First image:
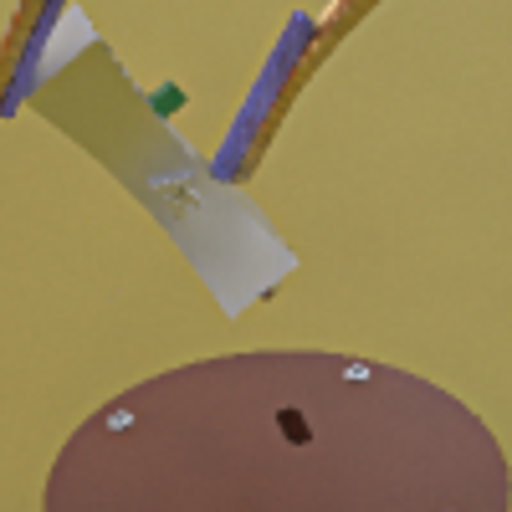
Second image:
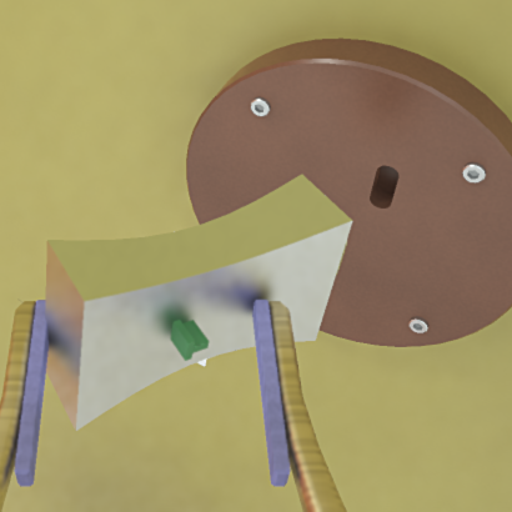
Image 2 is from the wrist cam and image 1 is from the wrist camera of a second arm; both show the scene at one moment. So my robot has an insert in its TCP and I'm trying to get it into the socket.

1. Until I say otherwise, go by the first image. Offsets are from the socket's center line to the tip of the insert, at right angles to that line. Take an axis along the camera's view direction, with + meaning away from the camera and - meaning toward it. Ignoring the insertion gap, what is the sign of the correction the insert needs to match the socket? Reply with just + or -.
-
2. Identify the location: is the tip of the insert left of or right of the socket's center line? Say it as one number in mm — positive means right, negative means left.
-4
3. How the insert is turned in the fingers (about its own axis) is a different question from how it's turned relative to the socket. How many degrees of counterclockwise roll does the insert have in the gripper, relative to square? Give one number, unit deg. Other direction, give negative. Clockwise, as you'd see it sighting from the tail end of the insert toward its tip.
-12
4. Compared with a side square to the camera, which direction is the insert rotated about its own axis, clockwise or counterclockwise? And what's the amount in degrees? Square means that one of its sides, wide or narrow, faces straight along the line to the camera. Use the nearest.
Can't tell exactly from this view: probably between 22° clockwise and 11° counterclockwise. I'd look again from closer, or from another side.
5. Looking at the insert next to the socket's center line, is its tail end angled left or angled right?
Left
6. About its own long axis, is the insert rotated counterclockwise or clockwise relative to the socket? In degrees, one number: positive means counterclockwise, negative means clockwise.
0
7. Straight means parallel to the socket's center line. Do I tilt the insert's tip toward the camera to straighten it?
Yes.
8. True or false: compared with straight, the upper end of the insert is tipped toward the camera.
True
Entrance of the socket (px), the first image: (293, 426)
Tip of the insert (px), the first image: (267, 283)
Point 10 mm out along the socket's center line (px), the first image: (292, 380)
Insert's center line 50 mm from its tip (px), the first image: (77, 76)
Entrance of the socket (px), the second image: (383, 187)
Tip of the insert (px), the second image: (335, 250)
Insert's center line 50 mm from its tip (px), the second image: (97, 326)
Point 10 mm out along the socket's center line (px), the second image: (371, 214)
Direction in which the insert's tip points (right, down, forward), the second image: [0.88, -0.19, 0.44]
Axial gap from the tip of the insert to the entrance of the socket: 28 mm
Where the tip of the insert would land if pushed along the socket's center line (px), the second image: (375, 168)
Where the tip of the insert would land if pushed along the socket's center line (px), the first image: (272, 416)
